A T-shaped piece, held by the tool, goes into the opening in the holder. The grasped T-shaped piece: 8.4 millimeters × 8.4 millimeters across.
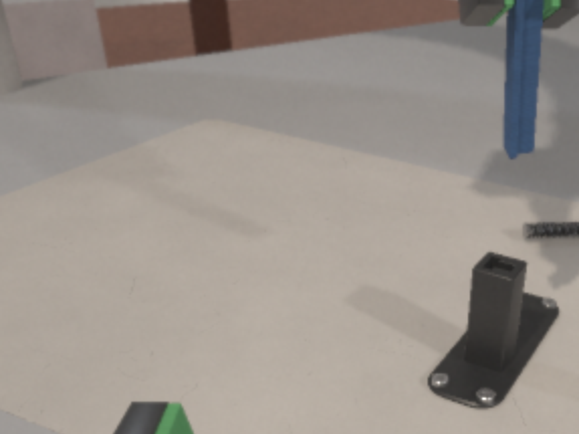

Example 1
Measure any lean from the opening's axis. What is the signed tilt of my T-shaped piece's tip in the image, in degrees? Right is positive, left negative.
3.5°

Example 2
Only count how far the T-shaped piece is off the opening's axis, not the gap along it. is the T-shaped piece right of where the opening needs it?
yes

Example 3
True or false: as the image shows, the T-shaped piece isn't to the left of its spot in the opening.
True

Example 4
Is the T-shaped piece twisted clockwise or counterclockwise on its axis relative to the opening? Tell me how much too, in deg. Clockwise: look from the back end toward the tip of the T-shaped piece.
Hard to tell from this view: probably between 27.0° counterclockwise and 63.0° counterclockwise. A closer look or another angle would help.

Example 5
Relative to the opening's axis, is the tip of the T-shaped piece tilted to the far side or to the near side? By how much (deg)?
Far side, 11.7°

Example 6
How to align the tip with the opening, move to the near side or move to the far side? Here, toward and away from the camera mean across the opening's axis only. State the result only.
Near side

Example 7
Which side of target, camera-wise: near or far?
Far.
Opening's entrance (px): (500, 264)
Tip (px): (519, 151)
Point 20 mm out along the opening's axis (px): (506, 210)
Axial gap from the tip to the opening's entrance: 38.8 mm
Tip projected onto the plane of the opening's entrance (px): (506, 260)
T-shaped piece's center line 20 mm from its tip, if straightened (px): (526, 86)
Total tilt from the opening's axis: 12.2°
